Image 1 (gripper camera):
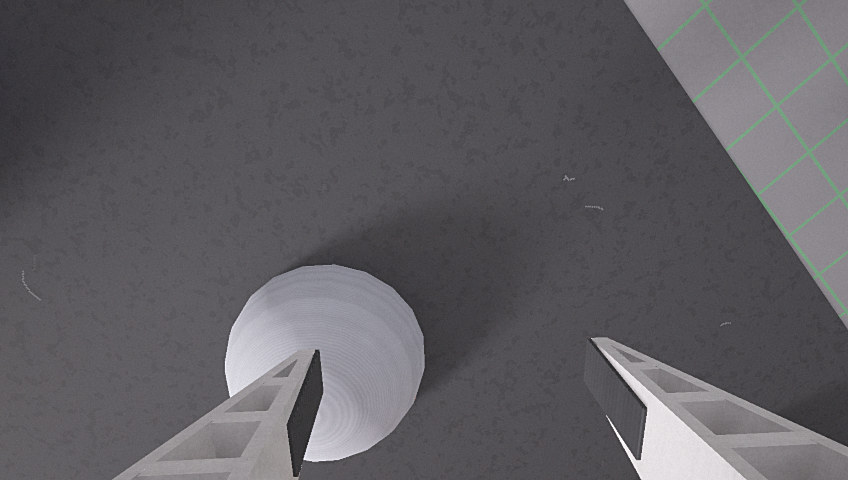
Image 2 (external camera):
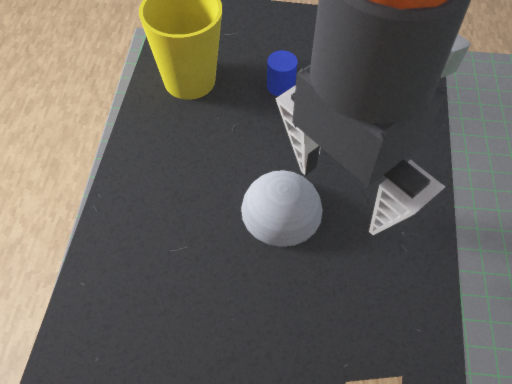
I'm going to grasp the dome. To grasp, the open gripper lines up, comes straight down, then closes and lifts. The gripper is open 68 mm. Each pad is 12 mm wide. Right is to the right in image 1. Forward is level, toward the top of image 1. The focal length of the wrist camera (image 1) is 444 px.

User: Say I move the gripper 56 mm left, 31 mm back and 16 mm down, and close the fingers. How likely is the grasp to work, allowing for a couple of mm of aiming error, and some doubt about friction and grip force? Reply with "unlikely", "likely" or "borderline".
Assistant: unlikely
